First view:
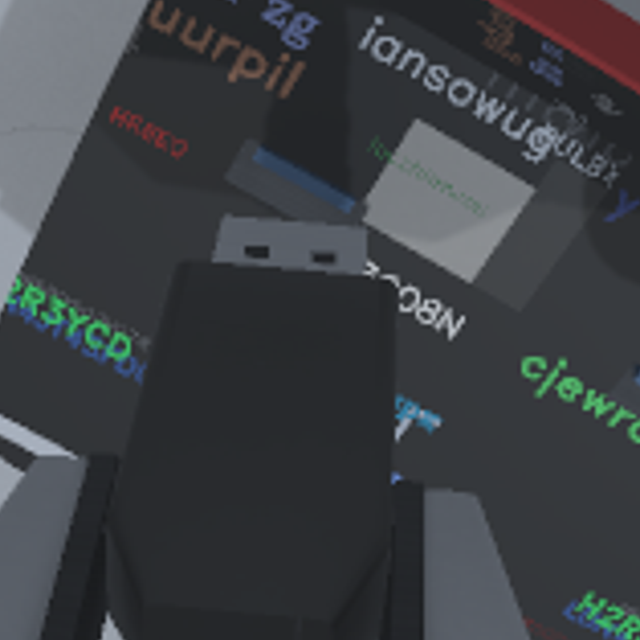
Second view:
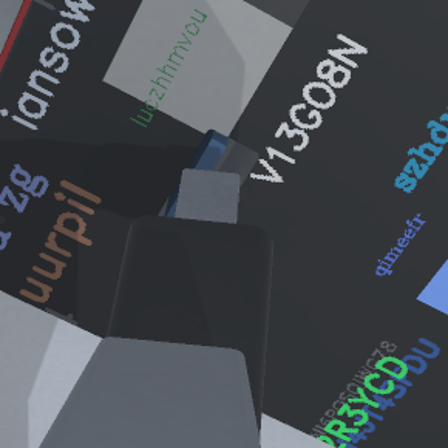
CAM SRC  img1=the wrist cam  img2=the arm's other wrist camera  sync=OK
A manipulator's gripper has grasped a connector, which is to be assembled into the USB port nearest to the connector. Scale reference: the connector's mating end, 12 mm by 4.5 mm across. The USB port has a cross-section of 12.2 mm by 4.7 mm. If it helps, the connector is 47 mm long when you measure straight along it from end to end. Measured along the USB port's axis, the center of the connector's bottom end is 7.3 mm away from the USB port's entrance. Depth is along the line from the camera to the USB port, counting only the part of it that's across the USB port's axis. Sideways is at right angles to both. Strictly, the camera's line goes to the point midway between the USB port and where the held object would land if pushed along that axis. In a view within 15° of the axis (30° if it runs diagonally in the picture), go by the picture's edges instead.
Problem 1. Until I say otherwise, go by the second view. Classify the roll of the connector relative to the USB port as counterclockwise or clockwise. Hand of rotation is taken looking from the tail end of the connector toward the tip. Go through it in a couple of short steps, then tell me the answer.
Across its tip, its midline runs from (178, 235) to (235, 241)
Matched to the USB port, that would run from (181, 225) to (231, 250)
So it's rolled about 23° counterclockwise
Final answer: counterclockwise
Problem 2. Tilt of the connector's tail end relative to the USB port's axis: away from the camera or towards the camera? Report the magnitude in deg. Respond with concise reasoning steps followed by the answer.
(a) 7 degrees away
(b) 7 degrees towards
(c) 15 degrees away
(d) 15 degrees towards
Tip at (207, 238)
10 mm back along its center line: (197, 305)
If it were straight, that would be at (189, 318)
The difference has a component of 13.3 px towards the camera
At about 10.32 px/mm, that's 13.3 / 10.32 = 1.3 mm
Its tail end leans asin(1.3 / 10) = 7° that way, so its tip points away from the camera
Final answer: b
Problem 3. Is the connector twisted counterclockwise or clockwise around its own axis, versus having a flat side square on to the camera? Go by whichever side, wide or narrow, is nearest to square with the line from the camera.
counterclockwise
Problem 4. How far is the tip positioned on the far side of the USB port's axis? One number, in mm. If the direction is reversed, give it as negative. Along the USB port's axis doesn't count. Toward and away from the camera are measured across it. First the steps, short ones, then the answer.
The second view: tip at (207, 238), USB port at (202, 195)
The first view: tip at (293, 244), USB port at (297, 192)
Let g be the gap along the axis, d the offset away from the second view's camera, and s the offset to the right in the second view
s ≈ 1.1 mm
In the second view it looks 3.1 mm out along the axis: 0.58 g + 0.81 d - 0.01 s = 3.1
In the first view it looks 1.6 mm across the axis (right is positive): -0.98 d + 0.19 s = 1.6
Solving: g = 7.3 mm, d = -1.4 mm
Final answer: -1.4
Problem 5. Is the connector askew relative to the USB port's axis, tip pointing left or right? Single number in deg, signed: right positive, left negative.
-2
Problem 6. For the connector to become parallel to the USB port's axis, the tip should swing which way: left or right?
right
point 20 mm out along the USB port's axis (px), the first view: (246, 298)
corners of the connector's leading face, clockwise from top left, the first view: (222, 214), (368, 227), (363, 273), (220, 261)
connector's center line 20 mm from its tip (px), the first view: (273, 382)
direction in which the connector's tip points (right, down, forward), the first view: [0.04, -0.68, 0.73]
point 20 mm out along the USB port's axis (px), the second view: (166, 351)
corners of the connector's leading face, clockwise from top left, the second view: (182, 166), (240, 172), (229, 305), (175, 300)
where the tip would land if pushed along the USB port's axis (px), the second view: (218, 185)
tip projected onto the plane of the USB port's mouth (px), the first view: (309, 207)
